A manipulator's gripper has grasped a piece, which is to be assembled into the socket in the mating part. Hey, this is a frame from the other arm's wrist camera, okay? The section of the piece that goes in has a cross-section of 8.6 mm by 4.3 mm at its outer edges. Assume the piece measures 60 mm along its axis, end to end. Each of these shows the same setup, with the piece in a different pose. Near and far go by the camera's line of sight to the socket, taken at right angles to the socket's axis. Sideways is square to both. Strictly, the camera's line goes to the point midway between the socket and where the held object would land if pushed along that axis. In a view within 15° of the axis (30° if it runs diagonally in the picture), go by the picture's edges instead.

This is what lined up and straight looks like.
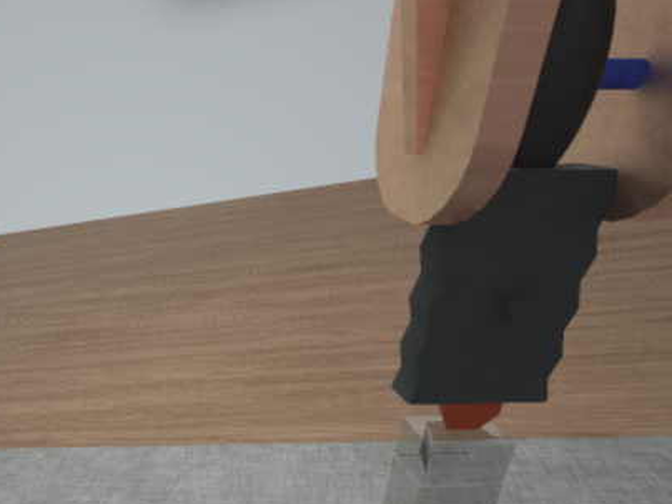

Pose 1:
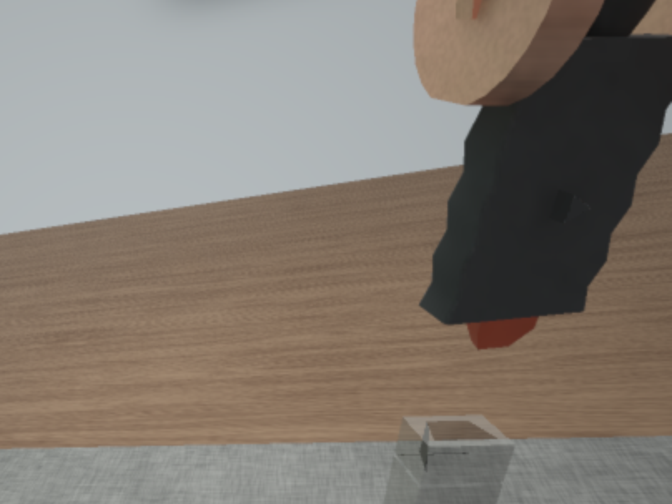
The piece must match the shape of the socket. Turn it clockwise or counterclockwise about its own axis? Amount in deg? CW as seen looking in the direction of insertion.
Clockwise, 7.3 degrees
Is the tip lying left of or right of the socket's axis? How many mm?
Right, 1 mm
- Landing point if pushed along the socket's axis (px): (462, 435)
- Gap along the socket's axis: 15 mm

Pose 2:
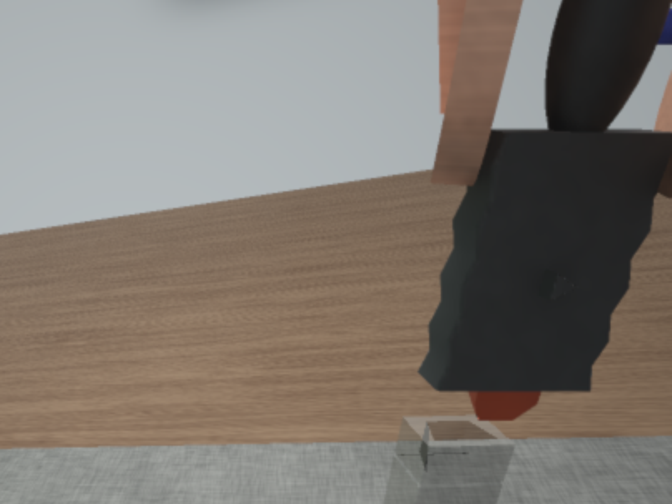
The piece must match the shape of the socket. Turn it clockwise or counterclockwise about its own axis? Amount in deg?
Counterclockwise, 2.3 degrees
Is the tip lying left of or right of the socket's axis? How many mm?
Right, 4 mm
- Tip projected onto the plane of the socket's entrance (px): (481, 448)
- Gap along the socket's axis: 5 mm

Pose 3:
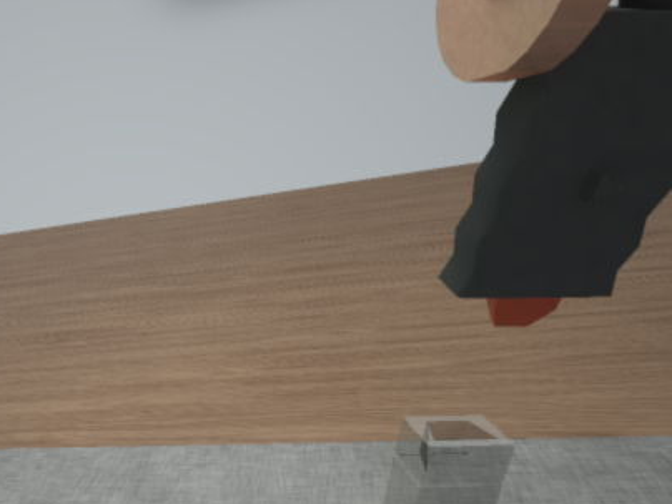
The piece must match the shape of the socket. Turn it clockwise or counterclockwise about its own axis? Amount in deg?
0.0 degrees
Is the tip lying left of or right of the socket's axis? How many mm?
Right, 2 mm
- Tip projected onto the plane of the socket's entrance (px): (474, 430)
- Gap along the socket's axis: 18 mm

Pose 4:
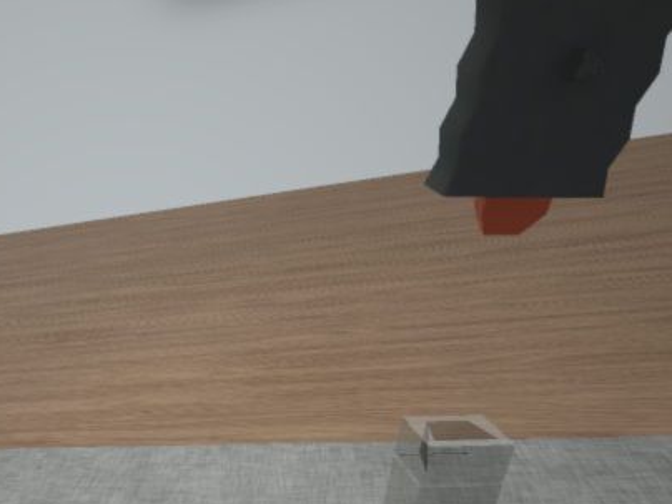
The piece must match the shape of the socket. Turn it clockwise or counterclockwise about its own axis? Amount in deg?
Counterclockwise, 1.2 degrees
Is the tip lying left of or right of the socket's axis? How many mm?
Left, 2 mm
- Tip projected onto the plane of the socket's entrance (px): (446, 421)
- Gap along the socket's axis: 30 mm

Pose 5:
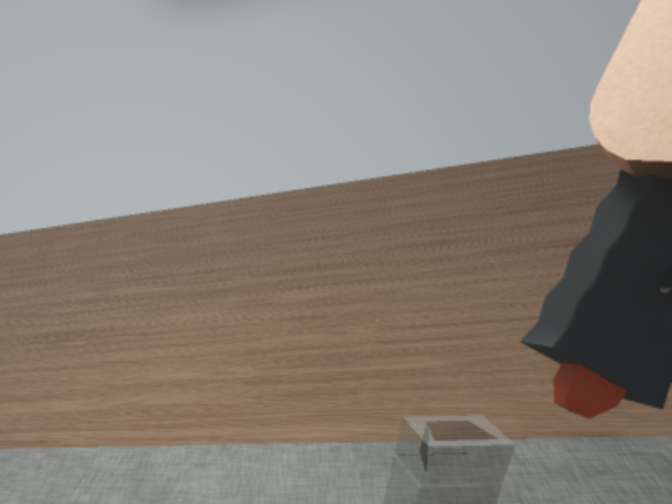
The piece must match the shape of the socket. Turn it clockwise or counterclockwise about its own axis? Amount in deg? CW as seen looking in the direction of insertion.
Clockwise, 0.2 degrees
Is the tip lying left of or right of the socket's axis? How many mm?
Right, 13 mm
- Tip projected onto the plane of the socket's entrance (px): (558, 441)
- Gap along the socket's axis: 5 mm

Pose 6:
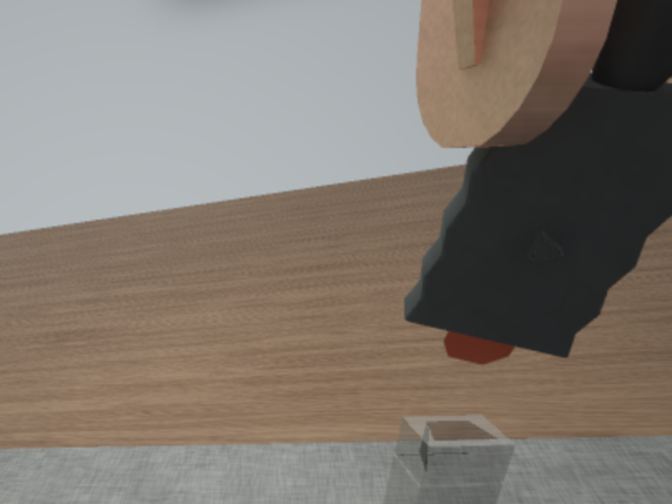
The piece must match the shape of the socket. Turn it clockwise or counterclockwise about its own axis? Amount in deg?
Counterclockwise, 21.6 degrees
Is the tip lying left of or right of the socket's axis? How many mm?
Left, 2 mm
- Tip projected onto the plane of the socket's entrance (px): (446, 425)
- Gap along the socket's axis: 12 mm

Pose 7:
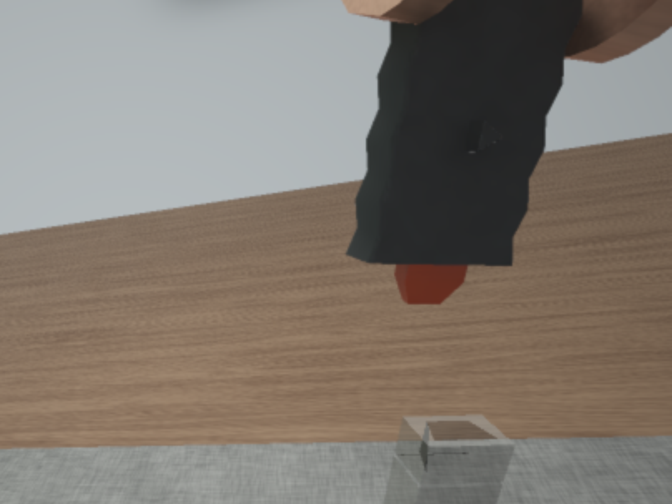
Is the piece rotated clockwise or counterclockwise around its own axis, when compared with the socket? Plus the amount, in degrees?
Counterclockwise, 7.5 degrees
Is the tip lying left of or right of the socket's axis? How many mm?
Left, 9 mm
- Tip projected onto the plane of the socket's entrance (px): (389, 438)
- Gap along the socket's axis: 22 mm
